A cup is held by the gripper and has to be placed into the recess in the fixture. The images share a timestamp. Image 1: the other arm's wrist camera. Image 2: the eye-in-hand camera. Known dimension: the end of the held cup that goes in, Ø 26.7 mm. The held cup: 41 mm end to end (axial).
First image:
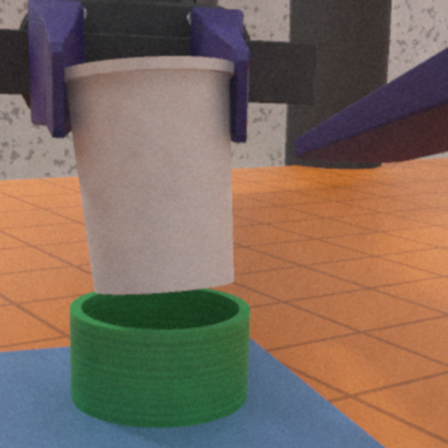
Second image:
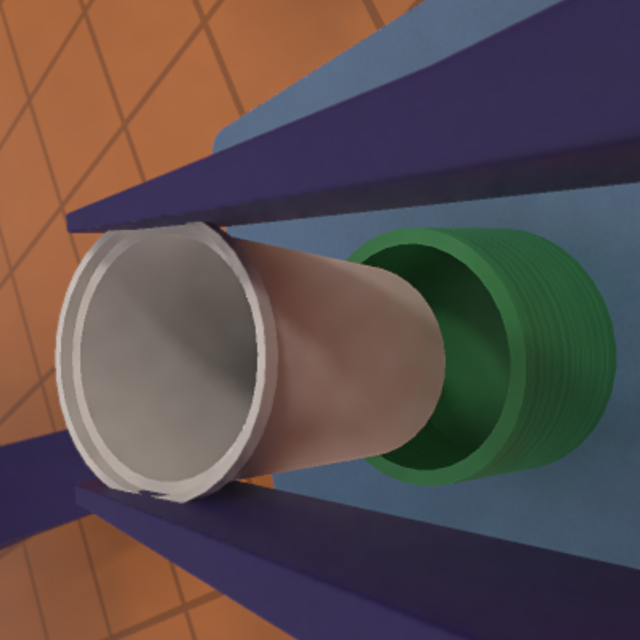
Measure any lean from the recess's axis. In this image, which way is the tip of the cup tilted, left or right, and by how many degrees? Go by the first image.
Right, 5 degrees
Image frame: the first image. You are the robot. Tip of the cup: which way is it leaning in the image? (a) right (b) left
a
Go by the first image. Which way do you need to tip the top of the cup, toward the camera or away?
toward
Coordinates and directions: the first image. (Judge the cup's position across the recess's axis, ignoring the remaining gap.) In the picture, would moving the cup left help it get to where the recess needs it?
Yes
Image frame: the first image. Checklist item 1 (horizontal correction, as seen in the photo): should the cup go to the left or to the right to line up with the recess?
Left
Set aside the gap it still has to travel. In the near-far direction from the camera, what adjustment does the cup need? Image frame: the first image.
Move it farther from the camera.
